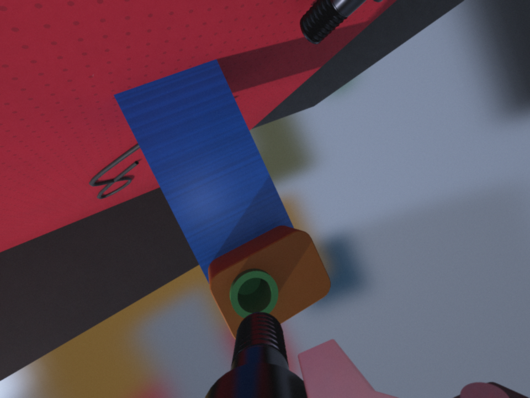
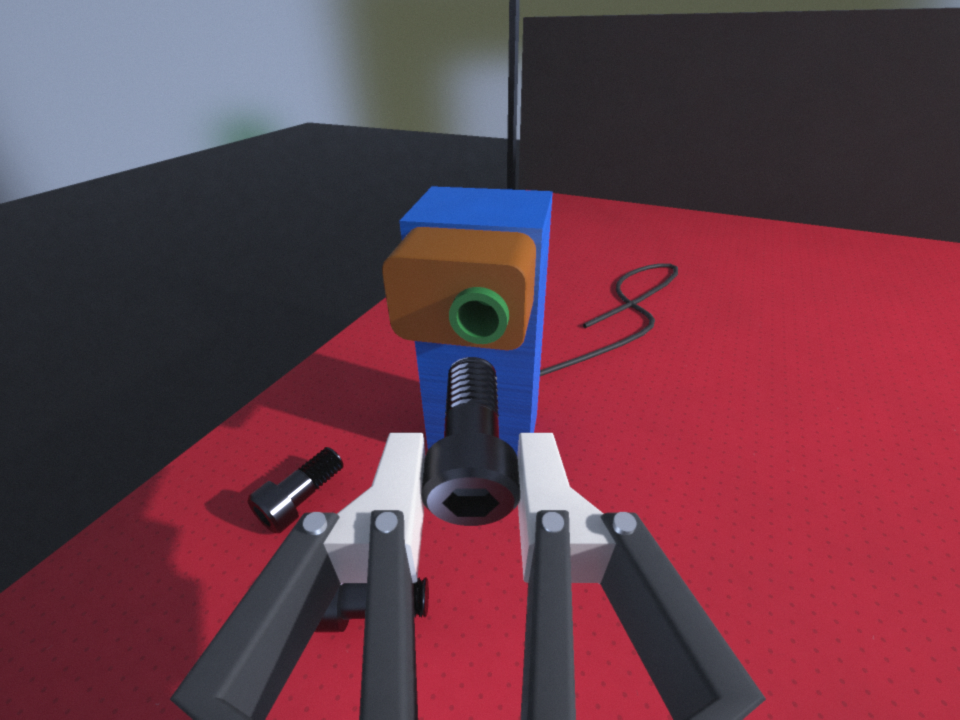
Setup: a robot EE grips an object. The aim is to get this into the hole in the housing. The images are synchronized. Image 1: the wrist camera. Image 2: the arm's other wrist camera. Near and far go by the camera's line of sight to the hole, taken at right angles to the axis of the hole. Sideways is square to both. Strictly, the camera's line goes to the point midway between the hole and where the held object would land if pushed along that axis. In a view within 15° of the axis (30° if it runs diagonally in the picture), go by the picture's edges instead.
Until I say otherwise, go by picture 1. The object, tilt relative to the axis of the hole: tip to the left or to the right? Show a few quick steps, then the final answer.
Tip at (260, 333)
20 mm back along its center line: (259, 374)
If it were straight, that would be at (276, 371)
The difference has a component of 16.3 px to the left
At about 3.98 px/mm, that's 16.3 / 3.98 = 4.1 mm
Its rear end leans asin(4.1 / 20) = 12° that way, so its tip points to the right
Answer: Right
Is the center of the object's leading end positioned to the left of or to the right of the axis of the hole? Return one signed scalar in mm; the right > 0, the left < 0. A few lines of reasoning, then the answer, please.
Tip at (260, 333), hole at (255, 295)
Gap along the axis ≈ 31.9 mm
Pushed straight in, it lands at (244, 299)
Its miss has a component of 11.0 px to the left
Scale that way ≈ 2.24 px/mm
Offset = 11.0 / 2.24 = 4.9 mm
Answer: -4.9
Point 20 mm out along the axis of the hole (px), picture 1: (265, 313)
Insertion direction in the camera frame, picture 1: [-0.23, 0.01, 0.97]
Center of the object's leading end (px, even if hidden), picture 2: (472, 374)
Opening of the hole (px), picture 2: (477, 319)
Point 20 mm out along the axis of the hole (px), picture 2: (465, 349)
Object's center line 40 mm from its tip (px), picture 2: (471, 479)
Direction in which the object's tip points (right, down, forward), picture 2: [0.00, -0.66, 0.75]
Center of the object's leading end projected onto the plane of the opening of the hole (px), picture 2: (490, 322)
